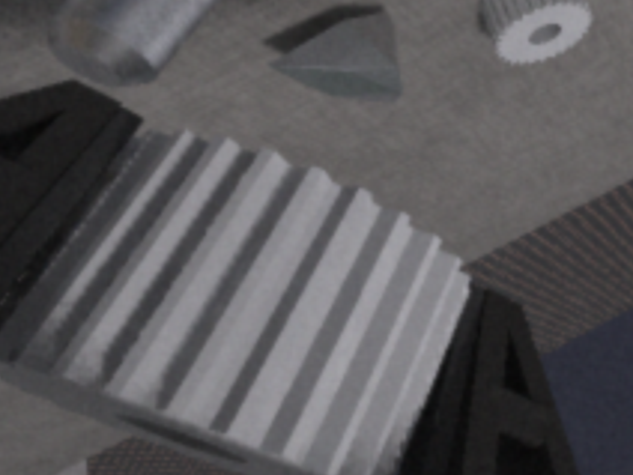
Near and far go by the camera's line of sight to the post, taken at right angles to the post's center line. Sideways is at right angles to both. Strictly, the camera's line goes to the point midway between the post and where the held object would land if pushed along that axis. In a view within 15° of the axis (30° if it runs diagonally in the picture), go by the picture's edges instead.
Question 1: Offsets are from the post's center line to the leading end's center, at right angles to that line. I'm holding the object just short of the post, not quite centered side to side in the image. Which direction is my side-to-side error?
Rightward.
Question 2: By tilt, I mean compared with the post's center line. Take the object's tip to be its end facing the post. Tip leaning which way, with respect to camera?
Away from the camera.
